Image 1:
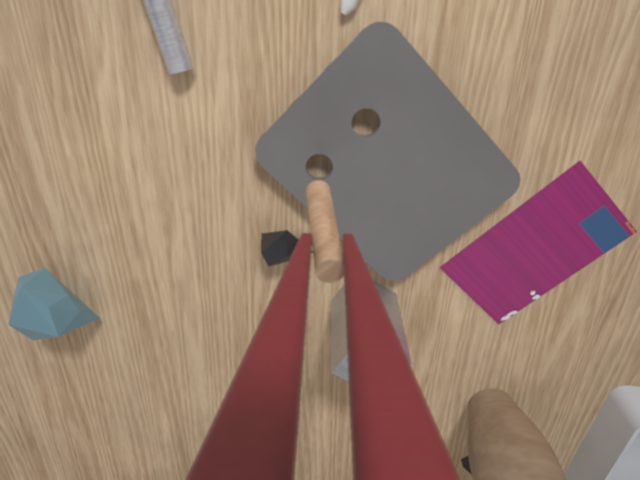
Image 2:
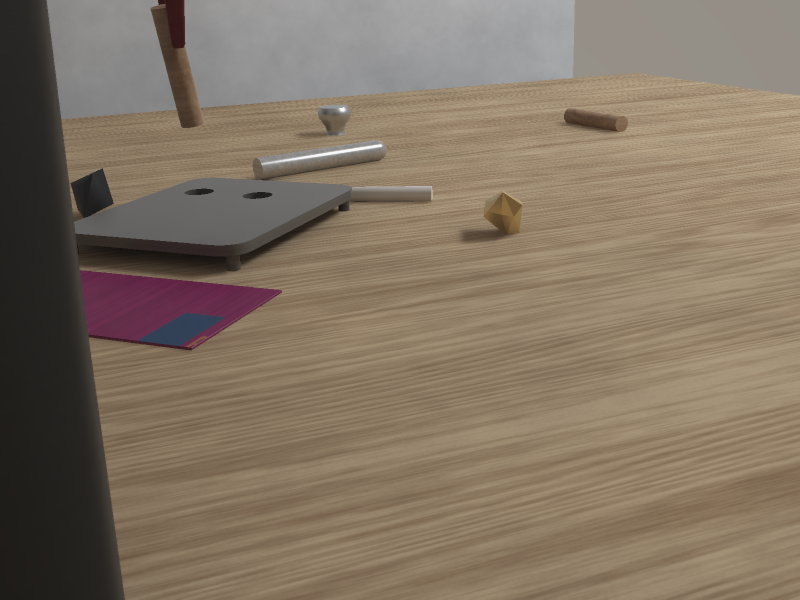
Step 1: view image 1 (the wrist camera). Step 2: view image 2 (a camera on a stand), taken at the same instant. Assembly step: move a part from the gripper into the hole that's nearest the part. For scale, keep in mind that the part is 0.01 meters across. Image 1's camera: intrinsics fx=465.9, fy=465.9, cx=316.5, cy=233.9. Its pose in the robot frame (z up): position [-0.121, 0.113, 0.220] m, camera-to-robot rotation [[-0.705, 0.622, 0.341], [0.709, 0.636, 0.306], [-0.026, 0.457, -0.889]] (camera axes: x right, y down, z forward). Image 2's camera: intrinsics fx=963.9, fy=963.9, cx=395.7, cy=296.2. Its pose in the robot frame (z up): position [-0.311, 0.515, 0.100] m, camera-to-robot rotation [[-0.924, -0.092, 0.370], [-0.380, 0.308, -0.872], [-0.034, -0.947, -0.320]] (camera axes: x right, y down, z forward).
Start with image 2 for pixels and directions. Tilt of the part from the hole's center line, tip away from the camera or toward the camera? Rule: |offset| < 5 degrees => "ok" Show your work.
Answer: If it were straight, the part would be seen about 82° from end-on
It's seen about 74° from end-on
Its back end leans 82 - 74 = 8° toward the camera, so its tip points away from the camera
Answer: Away

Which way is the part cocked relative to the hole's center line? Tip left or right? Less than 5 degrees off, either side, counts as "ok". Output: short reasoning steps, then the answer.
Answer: Tip at [192, 124]
50 mm back along its center line: [162, 7]
If it were straight, that would be at [180, 3]
The difference has a component of 17.7 px left
At about 2.47 px/mm, that's 17.7 / 2.47 = 7.2 mm
Its back end leans asin(7.2 / 50) = 8° that way, so its tip points right
Answer: Right

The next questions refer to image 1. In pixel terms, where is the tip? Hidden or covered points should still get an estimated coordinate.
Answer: [318, 190]

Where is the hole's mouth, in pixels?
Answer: [319, 167]

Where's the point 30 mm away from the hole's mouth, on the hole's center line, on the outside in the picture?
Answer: [317, 191]

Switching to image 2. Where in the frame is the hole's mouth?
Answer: [199, 191]

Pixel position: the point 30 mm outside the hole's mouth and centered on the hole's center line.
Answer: [192, 124]

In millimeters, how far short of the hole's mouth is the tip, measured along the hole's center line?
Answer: 30.0 mm

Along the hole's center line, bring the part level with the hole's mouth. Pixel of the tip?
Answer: [199, 191]

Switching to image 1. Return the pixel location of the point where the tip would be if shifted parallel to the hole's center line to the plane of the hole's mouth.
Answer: [319, 167]
